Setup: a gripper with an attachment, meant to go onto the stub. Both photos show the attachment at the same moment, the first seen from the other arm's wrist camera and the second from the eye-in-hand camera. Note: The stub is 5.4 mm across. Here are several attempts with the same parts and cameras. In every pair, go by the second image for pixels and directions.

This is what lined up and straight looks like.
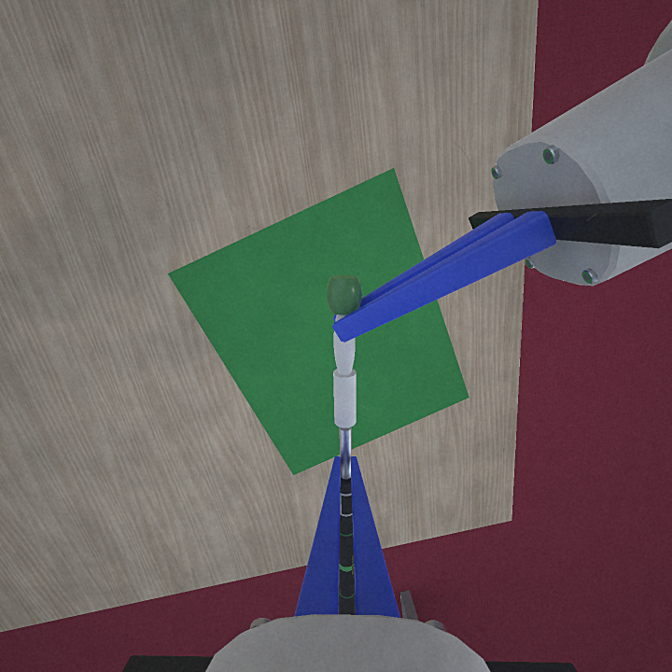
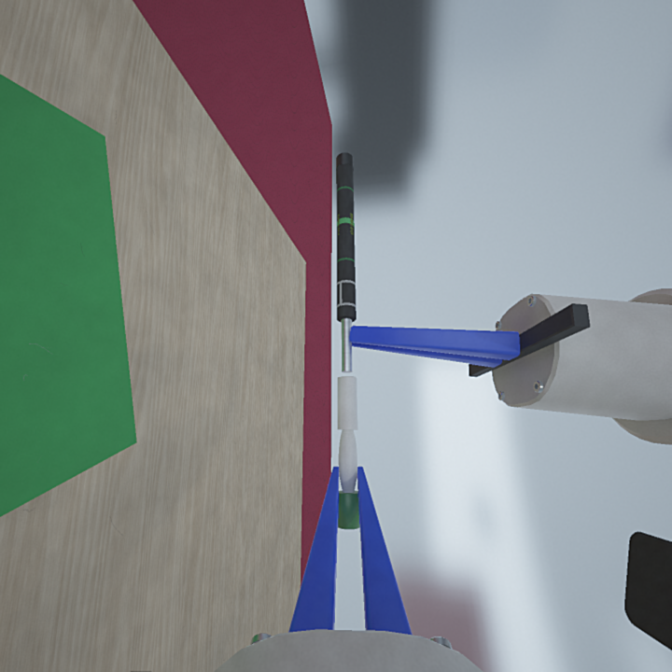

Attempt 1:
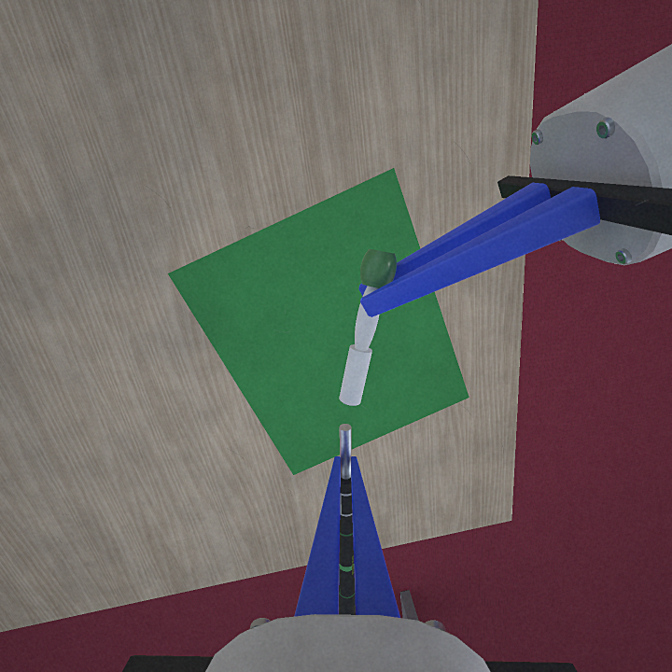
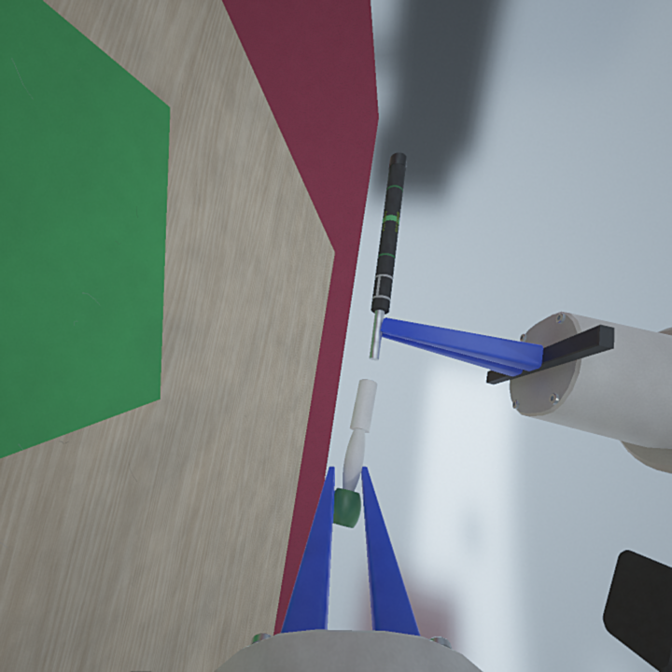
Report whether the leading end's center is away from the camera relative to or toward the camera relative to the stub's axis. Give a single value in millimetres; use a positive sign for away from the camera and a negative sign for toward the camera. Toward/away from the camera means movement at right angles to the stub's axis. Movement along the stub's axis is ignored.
-2.1
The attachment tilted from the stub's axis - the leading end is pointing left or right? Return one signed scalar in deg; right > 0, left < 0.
3
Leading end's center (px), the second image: [368, 382]
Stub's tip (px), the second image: [374, 359]
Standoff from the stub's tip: 12.8 mm

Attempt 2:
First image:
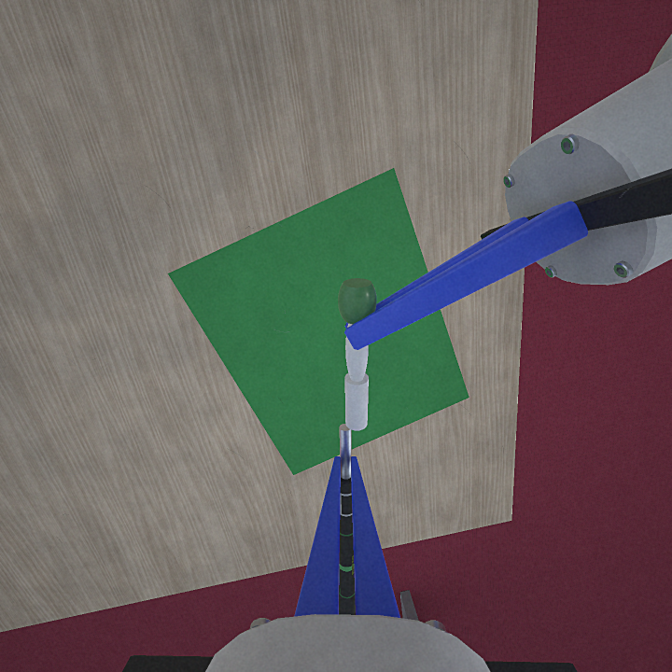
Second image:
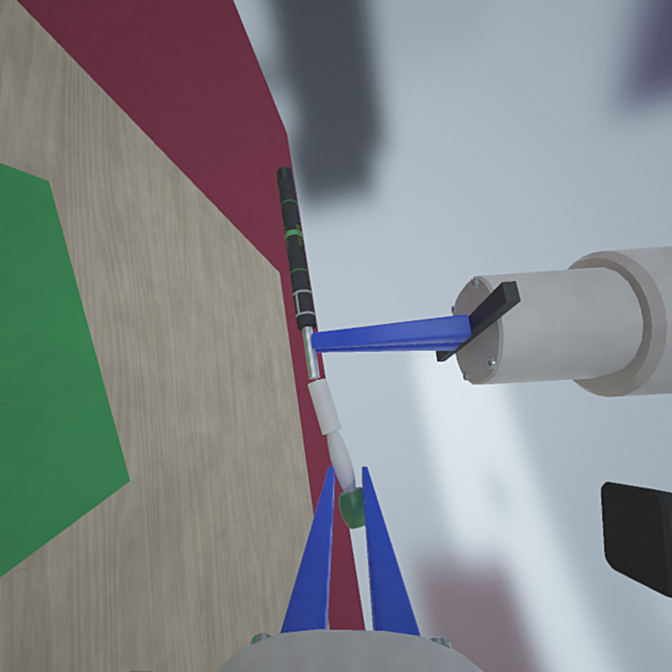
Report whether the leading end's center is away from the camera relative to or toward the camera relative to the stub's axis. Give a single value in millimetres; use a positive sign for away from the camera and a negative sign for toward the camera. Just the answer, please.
-5.0
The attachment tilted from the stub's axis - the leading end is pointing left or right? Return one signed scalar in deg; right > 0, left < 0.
-9
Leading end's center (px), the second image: [317, 382]
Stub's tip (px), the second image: [314, 377]
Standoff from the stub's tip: 3.2 mm
